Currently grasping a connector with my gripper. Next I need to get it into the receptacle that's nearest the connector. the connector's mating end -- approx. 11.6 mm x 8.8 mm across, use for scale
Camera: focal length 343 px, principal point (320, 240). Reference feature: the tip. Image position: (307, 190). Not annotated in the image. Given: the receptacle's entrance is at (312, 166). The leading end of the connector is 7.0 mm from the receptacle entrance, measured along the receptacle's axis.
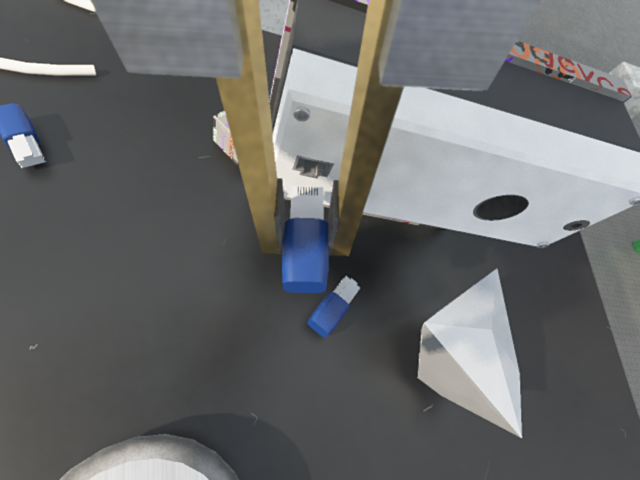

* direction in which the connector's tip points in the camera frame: [0.01, -0.90, 0.43]
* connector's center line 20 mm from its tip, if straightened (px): (303, 238)
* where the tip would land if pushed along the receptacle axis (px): (308, 175)
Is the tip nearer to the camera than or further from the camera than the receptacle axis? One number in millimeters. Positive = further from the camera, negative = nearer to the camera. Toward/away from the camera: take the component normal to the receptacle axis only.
+5.7
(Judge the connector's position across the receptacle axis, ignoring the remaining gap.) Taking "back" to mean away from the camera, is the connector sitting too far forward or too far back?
too far back
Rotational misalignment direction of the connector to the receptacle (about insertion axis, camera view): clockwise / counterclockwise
counterclockwise
